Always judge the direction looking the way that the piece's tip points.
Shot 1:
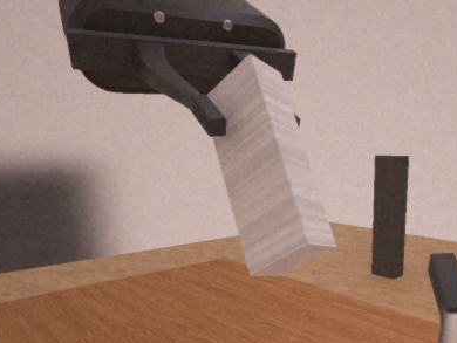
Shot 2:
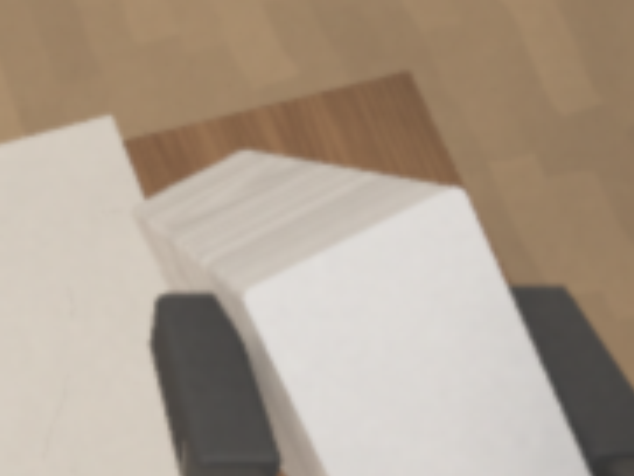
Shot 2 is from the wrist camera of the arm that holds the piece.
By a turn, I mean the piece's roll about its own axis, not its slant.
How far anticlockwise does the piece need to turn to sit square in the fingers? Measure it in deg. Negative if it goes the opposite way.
-27
